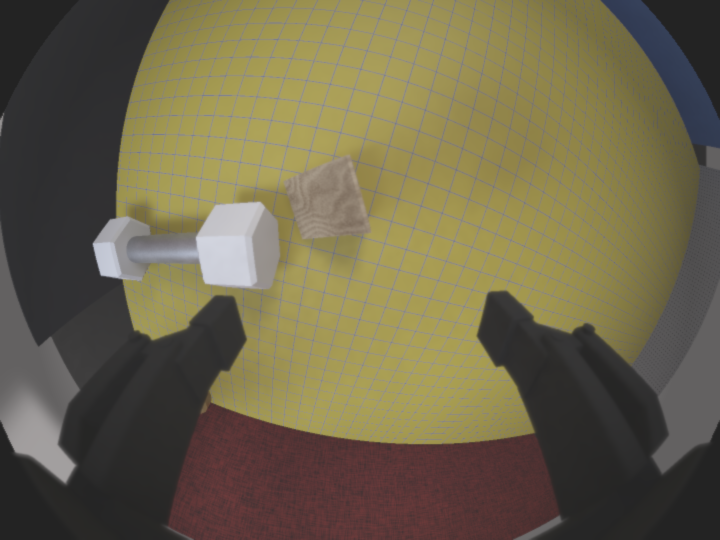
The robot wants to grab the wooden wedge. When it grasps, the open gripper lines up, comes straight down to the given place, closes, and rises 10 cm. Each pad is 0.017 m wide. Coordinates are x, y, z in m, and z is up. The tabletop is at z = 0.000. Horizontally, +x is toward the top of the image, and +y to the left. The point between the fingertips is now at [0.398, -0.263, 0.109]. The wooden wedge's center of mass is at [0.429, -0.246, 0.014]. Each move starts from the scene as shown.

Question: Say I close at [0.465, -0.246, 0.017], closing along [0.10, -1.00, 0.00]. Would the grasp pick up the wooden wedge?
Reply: No

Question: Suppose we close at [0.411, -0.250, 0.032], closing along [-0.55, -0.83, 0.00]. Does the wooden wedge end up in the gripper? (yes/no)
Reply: no

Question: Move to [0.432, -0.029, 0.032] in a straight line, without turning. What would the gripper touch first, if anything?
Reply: The dumbbell
